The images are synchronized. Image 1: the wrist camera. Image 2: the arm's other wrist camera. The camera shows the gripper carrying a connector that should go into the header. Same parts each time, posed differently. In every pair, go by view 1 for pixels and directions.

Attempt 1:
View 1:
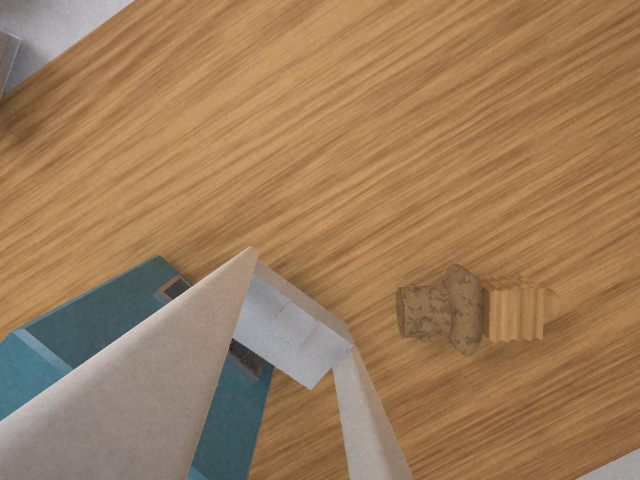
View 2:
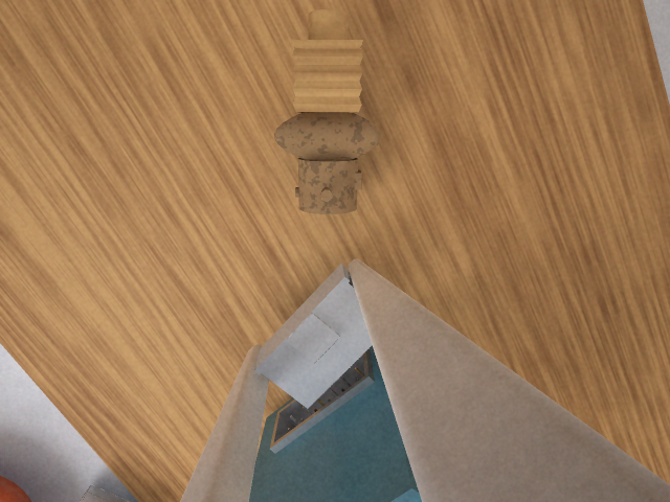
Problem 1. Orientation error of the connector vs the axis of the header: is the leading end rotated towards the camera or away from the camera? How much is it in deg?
away, 1°
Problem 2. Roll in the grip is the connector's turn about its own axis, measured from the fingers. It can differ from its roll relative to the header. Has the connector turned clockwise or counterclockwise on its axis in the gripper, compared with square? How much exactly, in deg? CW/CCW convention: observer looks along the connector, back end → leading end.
0°
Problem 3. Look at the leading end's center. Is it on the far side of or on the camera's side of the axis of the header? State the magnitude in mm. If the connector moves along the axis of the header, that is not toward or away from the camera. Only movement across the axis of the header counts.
far side, 3.4 mm
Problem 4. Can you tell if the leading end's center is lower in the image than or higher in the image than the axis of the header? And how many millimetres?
lower, 16.9 mm
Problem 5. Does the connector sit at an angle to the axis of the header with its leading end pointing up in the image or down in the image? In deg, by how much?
down, 6°
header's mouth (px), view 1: (217, 324)
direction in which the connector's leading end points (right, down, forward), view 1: [-0.63, 0.76, 0.15]

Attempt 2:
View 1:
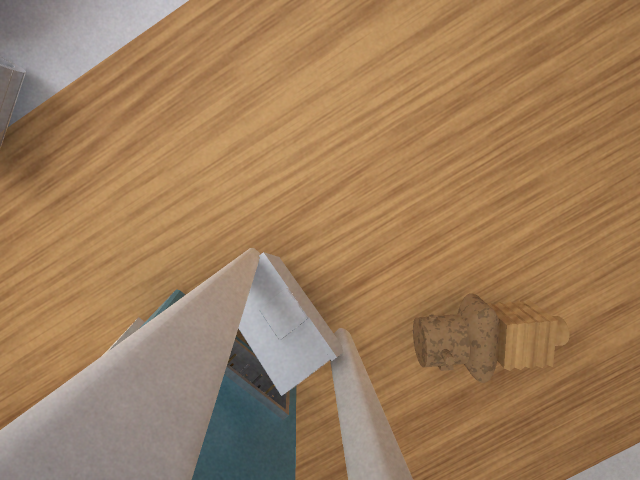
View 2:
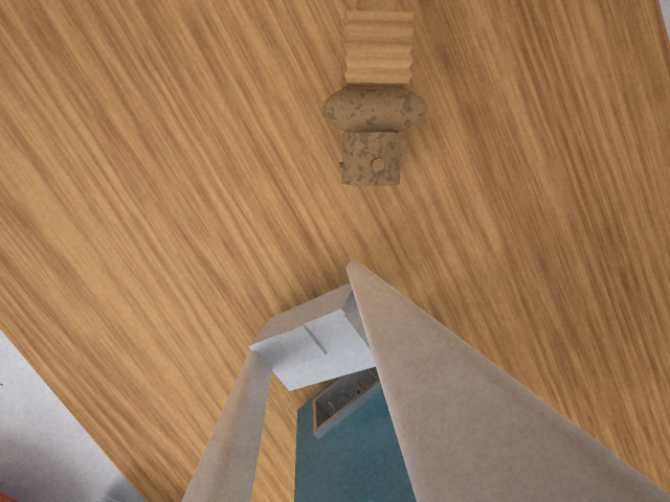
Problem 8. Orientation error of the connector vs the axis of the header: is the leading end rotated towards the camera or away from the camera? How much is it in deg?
towards, 3°
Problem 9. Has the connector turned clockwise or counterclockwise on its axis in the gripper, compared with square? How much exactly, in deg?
clockwise, 29°
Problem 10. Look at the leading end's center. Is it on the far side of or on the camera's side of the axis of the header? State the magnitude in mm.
far side, 0.6 mm
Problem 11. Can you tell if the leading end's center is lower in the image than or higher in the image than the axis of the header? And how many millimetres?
higher, 2.1 mm
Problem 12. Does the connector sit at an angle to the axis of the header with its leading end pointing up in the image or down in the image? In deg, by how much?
up, 6°
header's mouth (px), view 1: (243, 361)
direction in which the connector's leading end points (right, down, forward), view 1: [-0.78, 0.62, 0.11]

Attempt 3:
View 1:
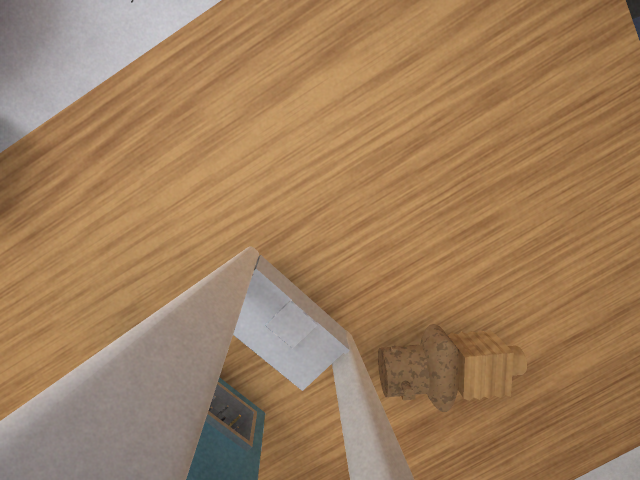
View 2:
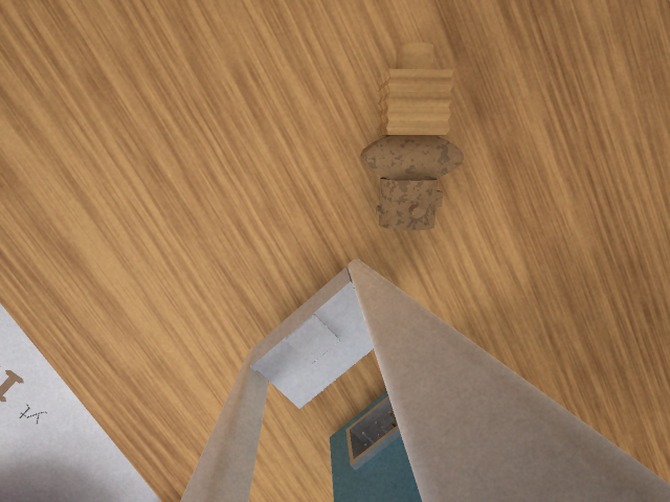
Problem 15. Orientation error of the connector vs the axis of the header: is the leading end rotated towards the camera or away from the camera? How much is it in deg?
0°
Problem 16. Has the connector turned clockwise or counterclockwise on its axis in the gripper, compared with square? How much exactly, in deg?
0°
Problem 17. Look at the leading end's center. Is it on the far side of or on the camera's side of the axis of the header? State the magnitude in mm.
0.0 mm
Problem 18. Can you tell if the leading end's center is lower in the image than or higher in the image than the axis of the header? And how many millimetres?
0.0 mm
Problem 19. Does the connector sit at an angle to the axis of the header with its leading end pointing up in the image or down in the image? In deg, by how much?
0°
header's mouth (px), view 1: (209, 394)
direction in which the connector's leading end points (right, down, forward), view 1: [-0.70, 0.70, 0.14]

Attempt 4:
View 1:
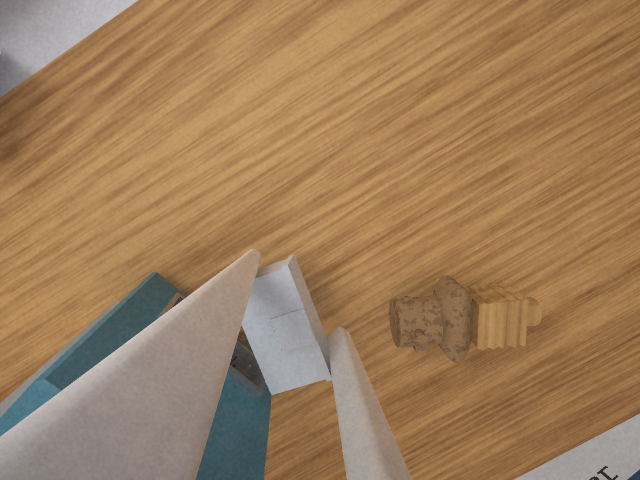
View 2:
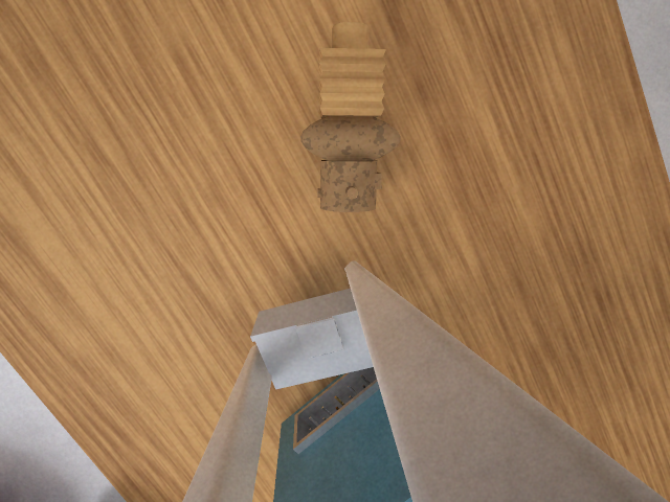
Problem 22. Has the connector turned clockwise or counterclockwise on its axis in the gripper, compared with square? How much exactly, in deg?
clockwise, 8°
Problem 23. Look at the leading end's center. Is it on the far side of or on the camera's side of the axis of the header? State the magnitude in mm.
far side, 1.4 mm
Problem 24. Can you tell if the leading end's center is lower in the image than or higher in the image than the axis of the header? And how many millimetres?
lower, 6.6 mm
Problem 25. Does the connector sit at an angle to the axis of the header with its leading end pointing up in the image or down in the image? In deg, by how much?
up, 26°
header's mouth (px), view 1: (219, 341)
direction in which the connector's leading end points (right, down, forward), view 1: [-0.94, 0.32, 0.14]

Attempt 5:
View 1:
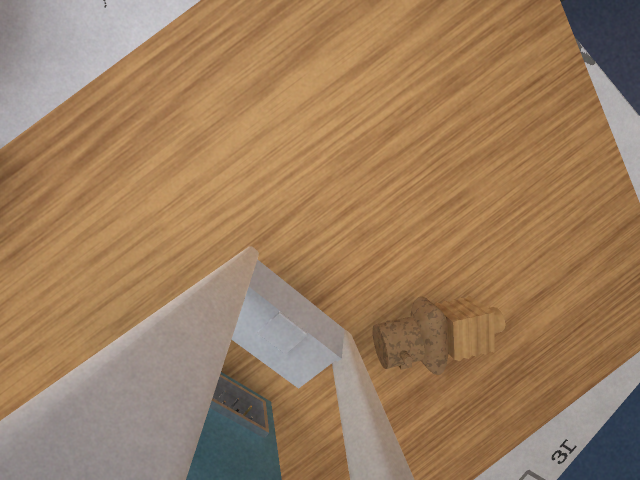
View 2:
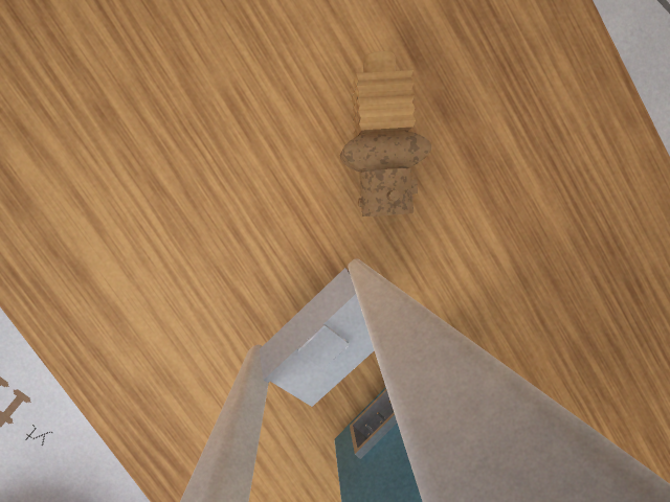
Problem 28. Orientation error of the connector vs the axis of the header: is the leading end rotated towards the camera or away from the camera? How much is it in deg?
away, 20°
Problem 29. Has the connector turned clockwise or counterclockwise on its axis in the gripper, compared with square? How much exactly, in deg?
counterclockwise, 1°
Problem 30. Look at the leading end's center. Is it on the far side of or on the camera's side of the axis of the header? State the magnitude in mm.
0.0 mm
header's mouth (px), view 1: (220, 389)
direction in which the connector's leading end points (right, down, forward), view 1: [-0.66, 0.64, 0.40]
